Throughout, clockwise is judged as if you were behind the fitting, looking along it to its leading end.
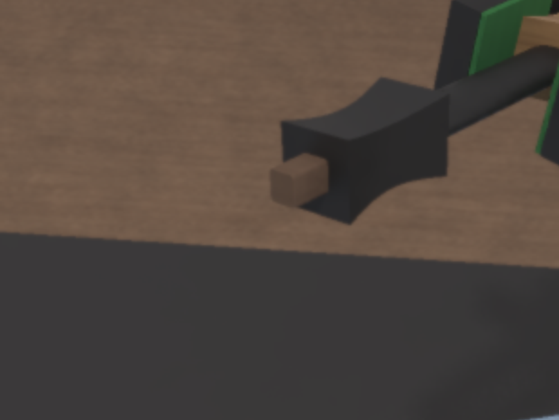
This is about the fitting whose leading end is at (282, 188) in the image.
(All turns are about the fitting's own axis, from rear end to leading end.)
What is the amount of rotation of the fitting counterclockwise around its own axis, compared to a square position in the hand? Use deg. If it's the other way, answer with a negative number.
-13
